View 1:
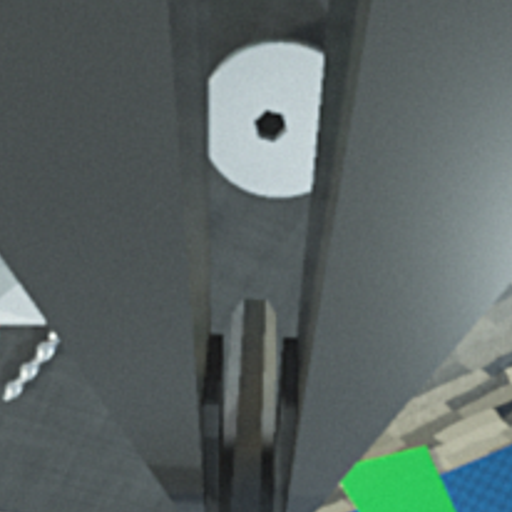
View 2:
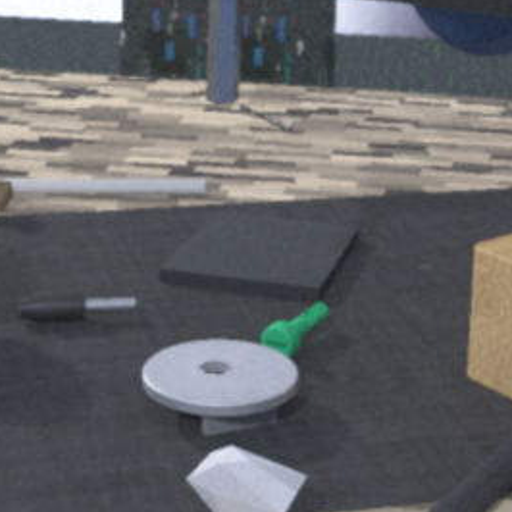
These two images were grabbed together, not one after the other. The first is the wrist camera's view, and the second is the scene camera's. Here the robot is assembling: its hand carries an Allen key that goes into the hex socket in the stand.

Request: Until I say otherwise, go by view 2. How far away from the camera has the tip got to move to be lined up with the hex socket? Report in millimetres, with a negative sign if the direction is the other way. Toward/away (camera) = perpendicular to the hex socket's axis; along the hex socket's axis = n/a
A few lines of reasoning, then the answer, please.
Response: View 2: tip at [222, 101], hex socket at [215, 367]
View 1: tip at [254, 312], hex socket at [270, 126]
Let g be the gap along the axis, d the offset away from view 2's camera, and s the offset to the right in view 2
s ≈ -0.2 mm
In view 2 it looks 74.1 mm out along the axis: 0.91 g + 0.41 d = 74.1
In view 1 it looks -2.1 mm across the axis (right is positive): -0.78 d + 0.63 s = -2.1
Solving: g = 80.3 mm, d = 2.5 mm
=> -2.5
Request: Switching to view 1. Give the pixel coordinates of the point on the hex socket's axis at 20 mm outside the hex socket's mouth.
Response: [269, 165]
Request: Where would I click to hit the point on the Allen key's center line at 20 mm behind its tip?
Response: [251, 379]
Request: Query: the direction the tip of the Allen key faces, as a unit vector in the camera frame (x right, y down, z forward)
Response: [0.03, -0.78, 0.62]
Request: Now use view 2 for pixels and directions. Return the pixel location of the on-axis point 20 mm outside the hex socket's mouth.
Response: [217, 302]
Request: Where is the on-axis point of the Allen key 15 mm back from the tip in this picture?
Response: [224, 50]
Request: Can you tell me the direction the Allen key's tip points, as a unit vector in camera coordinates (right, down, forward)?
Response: [-0.04, 0.99, 0.15]
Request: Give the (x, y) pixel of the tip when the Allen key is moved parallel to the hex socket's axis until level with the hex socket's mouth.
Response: [215, 363]
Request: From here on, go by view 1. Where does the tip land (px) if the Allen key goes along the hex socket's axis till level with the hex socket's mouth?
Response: [263, 121]
